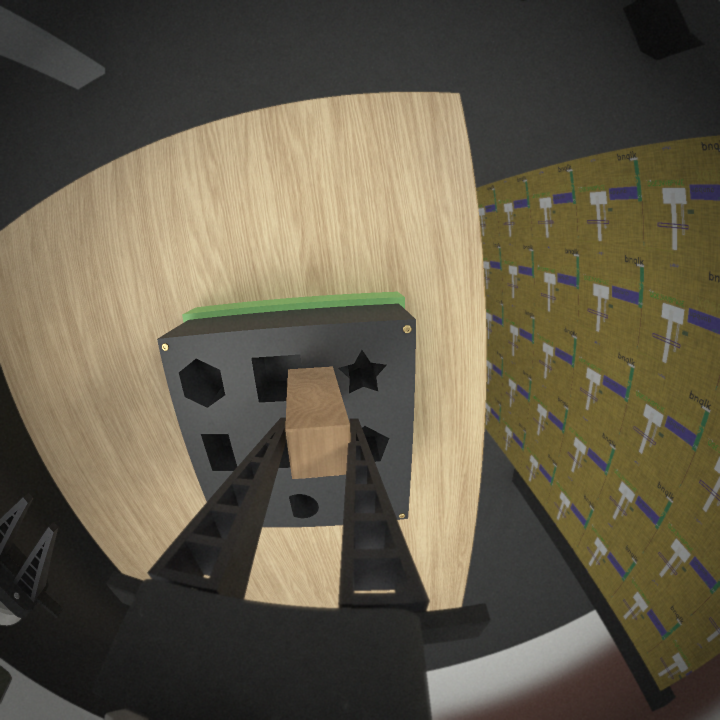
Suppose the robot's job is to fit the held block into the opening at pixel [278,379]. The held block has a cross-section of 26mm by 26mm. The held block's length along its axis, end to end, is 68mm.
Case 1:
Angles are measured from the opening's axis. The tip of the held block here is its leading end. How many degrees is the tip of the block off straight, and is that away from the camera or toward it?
2°, away from the camera
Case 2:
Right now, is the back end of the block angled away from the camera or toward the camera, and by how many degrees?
Toward the camera, 2 degrees
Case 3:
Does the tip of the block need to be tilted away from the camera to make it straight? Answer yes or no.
no
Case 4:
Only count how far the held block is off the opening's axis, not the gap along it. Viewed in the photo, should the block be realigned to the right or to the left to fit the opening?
Left
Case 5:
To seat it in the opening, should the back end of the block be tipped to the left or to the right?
left
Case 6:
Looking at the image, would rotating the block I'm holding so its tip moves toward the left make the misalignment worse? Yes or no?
Yes
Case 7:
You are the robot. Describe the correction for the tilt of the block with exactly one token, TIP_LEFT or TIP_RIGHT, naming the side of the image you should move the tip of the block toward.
TIP_RIGHT
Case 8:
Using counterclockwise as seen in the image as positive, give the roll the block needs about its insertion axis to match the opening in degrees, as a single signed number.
2
